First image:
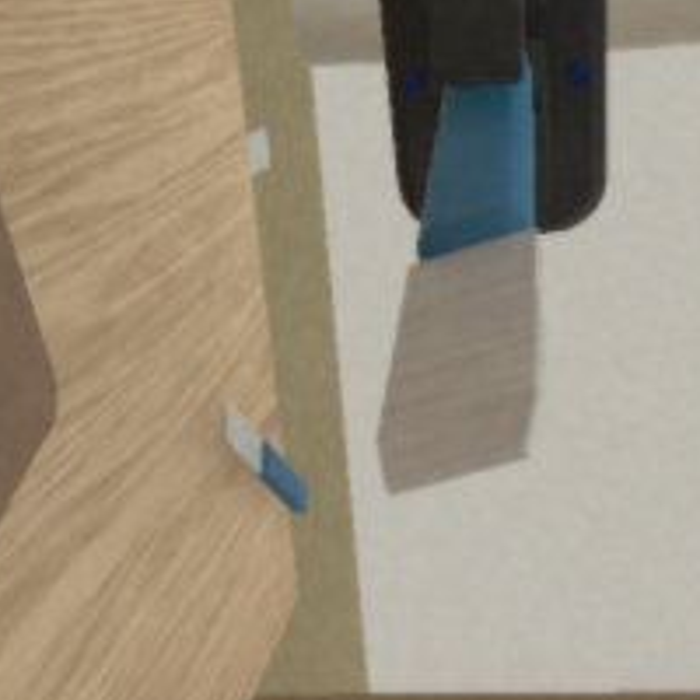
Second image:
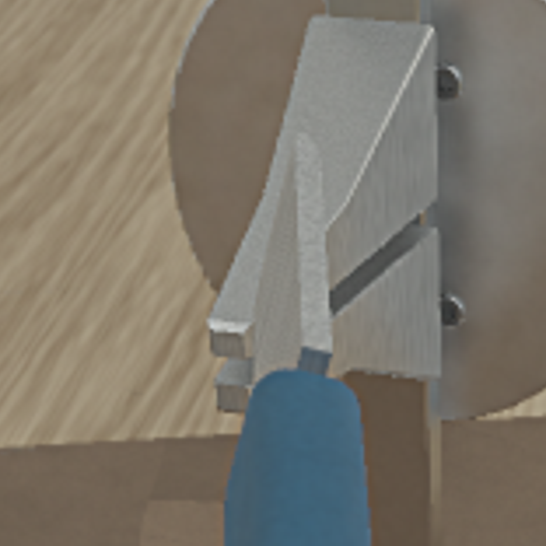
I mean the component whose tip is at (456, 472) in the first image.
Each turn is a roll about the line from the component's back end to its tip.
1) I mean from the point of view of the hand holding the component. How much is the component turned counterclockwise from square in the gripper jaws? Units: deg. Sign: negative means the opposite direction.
-16
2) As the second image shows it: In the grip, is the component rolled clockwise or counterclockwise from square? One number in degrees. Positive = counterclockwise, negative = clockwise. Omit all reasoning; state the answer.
-16
